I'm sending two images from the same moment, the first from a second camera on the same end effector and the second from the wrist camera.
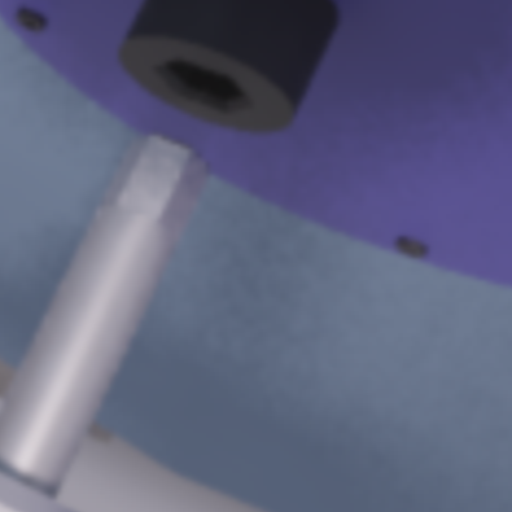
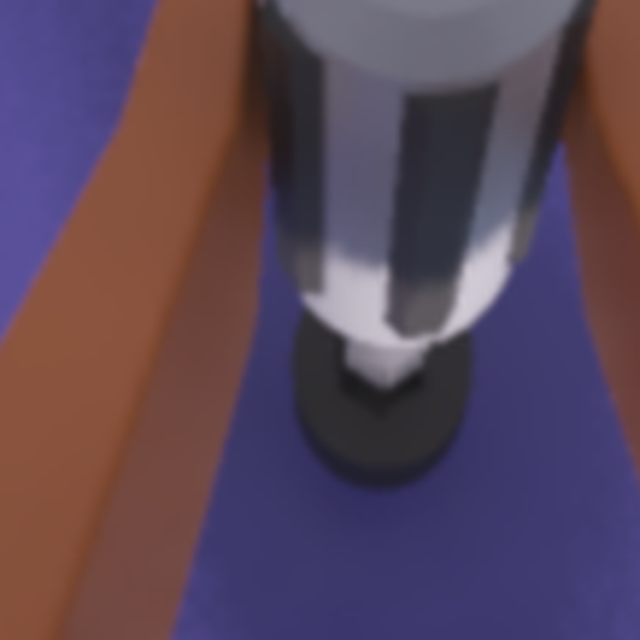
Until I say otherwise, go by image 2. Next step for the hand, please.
It's lined up and straight, so guide it straight in.
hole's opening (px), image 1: [203, 86]
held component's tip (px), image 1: [173, 150]
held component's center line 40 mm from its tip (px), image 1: [26, 455]
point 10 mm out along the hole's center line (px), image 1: [167, 159]
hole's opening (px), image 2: [382, 357]
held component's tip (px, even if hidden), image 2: [384, 339]
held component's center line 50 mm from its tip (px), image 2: [398, 193]
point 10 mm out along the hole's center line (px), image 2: [385, 334]
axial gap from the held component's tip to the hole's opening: 9 mm
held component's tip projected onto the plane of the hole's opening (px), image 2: [382, 360]
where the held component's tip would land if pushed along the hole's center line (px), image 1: [205, 86]
